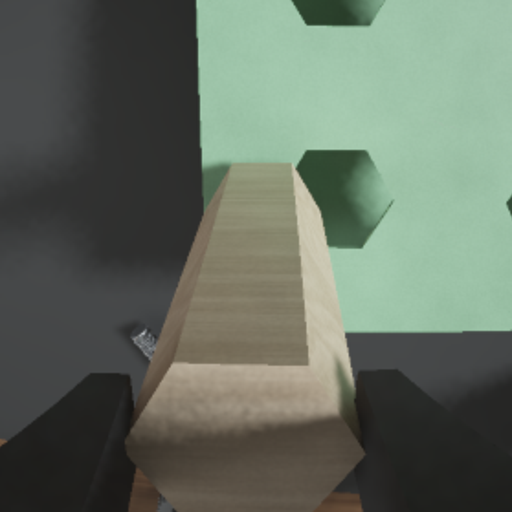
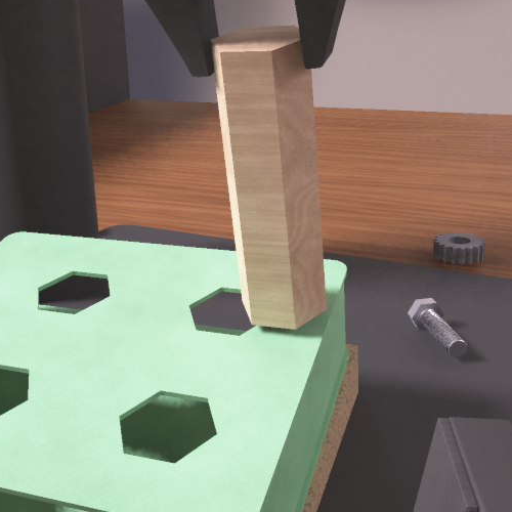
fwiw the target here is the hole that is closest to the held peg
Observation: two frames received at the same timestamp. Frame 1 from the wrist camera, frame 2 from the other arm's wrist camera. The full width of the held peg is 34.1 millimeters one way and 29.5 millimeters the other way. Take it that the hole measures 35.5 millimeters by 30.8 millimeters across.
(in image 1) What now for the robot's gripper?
Shift the held peg 21.8 mm right and 1.4 mm towards the camera. Then slide it straight in.
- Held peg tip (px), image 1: (262, 211)
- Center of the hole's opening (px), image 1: (335, 200)
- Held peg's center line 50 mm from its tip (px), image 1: (256, 283)
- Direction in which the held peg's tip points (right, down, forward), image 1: [0.08, -0.34, 0.94]
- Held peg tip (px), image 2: (283, 305)
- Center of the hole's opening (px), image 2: (230, 310)
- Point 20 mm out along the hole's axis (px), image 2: (225, 267)
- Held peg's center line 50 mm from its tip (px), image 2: (272, 190)
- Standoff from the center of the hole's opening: 3.7 mm
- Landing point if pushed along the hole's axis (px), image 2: (284, 312)
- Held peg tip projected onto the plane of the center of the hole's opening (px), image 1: (262, 207)
